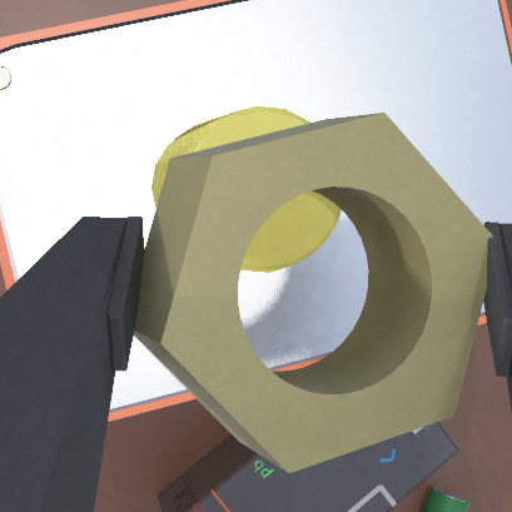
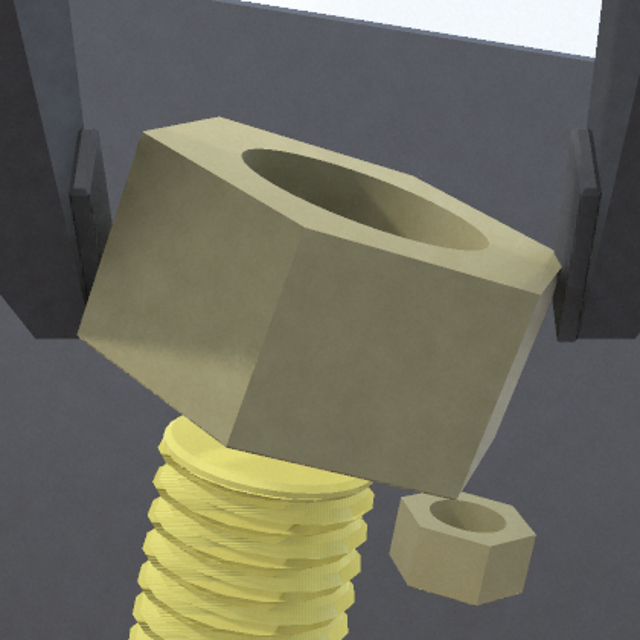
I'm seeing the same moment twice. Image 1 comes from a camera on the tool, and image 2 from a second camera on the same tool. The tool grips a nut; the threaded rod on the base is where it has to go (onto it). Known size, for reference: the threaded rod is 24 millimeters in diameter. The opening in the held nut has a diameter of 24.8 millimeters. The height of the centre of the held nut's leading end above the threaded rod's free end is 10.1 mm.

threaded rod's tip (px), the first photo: [265, 189]
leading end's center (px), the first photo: [282, 278]
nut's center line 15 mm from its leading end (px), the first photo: [321, 287]
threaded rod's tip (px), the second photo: [272, 443]
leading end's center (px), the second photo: [294, 391]
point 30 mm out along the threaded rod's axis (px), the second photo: [322, 169]
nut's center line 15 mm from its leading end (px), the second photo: [346, 250]
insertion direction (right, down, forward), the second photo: [-0.18, 0.94, 0.30]
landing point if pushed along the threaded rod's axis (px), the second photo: [277, 486]
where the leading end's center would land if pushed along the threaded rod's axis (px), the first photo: [270, 272]
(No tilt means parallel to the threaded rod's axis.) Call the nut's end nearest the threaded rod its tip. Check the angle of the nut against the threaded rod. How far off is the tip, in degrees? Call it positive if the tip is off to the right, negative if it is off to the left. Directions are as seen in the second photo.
-9°
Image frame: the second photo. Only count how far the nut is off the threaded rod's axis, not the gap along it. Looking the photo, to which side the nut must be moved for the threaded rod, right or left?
Left
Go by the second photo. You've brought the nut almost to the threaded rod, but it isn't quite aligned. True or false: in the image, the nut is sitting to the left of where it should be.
False
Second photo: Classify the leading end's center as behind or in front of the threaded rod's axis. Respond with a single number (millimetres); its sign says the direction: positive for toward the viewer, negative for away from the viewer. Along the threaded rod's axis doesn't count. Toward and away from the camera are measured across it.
11.8
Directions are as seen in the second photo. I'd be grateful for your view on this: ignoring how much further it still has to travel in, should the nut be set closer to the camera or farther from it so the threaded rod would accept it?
farther
